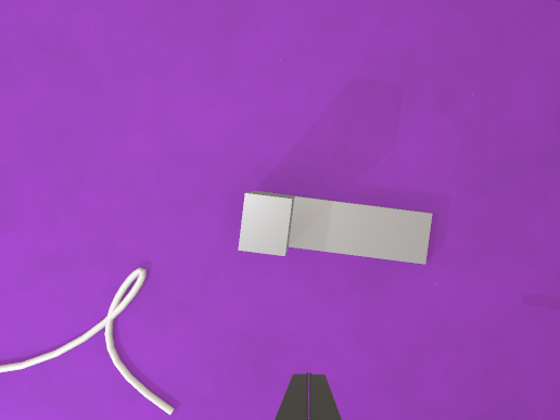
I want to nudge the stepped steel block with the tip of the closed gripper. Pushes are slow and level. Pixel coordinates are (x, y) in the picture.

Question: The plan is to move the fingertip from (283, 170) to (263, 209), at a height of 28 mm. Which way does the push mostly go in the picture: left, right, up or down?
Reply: down

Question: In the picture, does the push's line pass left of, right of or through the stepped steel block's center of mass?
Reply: Left of it

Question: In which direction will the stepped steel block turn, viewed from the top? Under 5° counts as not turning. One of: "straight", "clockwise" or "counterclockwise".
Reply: counterclockwise
